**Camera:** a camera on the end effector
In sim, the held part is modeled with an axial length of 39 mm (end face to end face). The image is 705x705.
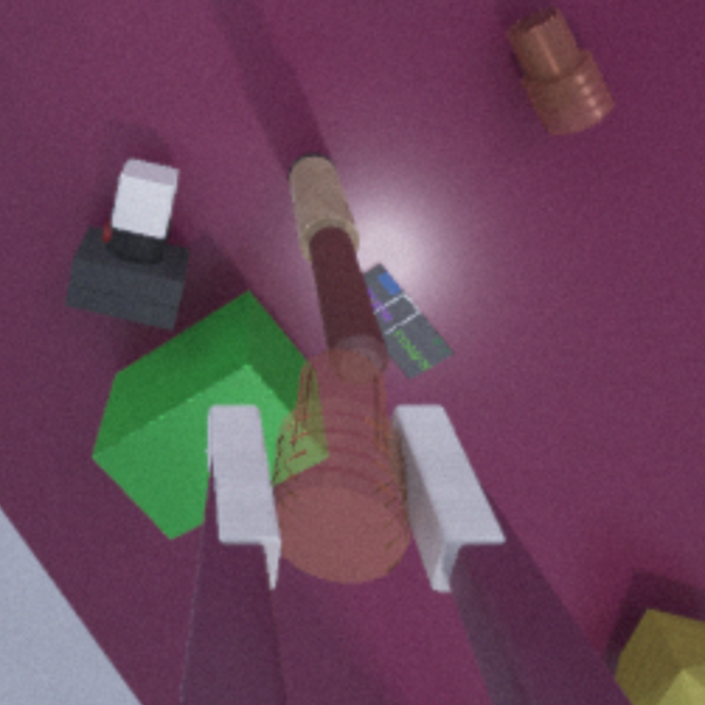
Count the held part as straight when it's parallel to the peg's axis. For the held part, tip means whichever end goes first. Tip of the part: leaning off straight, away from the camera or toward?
Toward

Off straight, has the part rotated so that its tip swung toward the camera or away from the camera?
Toward the camera

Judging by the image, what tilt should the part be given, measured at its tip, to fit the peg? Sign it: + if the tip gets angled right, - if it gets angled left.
-9°

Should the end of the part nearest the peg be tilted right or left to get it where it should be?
left

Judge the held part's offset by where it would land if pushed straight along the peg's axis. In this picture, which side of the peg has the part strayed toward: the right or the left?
It has strayed toward the left.

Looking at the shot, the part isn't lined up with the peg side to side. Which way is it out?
Left

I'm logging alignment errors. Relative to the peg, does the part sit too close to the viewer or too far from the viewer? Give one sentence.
It sits too close to the viewer.

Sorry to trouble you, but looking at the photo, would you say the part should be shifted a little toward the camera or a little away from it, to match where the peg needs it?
away

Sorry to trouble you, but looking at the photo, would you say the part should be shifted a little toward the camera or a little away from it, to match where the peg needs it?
away
